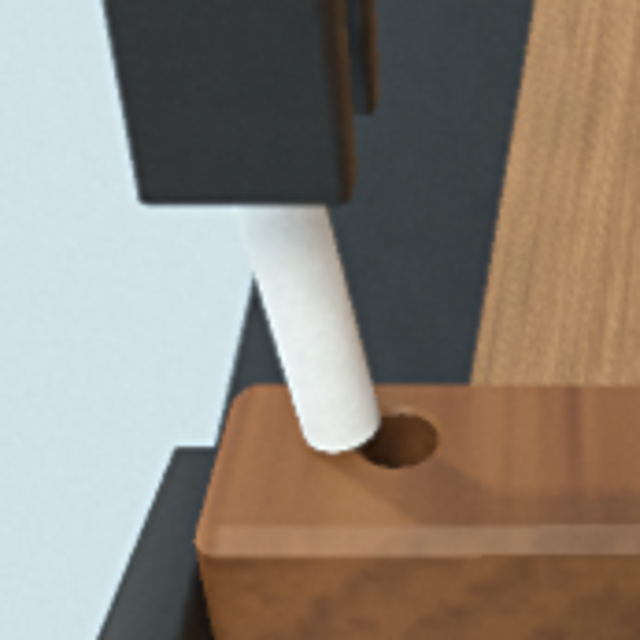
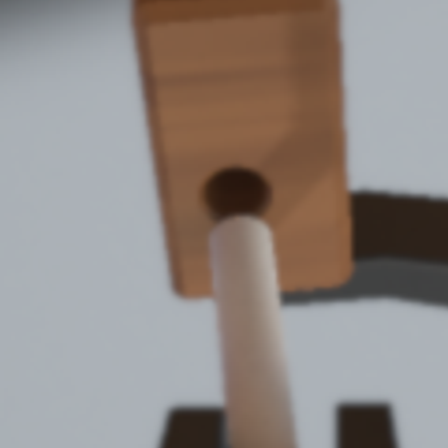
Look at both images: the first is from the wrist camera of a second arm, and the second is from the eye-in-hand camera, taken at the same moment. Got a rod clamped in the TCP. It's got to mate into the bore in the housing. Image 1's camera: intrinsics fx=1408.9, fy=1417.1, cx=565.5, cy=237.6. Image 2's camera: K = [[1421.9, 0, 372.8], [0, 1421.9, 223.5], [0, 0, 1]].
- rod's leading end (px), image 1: [343, 428]
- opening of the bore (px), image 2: [235, 195]
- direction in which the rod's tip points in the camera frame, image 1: [0.12, 0.81, 0.58]
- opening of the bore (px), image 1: [398, 435]
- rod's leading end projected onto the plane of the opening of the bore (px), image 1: [344, 436]
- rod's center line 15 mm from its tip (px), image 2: [251, 344]

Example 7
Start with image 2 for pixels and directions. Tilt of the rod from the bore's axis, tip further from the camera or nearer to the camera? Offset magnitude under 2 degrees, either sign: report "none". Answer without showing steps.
nearer

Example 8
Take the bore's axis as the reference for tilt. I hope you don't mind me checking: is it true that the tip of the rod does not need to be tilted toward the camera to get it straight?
Yes
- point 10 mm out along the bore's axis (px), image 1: [391, 342]
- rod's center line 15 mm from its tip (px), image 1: [303, 287]
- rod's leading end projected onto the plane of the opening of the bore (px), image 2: [239, 229]

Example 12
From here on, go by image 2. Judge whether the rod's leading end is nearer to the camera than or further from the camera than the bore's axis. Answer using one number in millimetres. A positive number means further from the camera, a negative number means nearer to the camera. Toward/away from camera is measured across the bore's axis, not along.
4.6

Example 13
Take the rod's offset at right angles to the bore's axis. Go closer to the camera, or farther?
Closer.
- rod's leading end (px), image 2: [239, 234]
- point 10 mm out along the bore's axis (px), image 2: [240, 257]
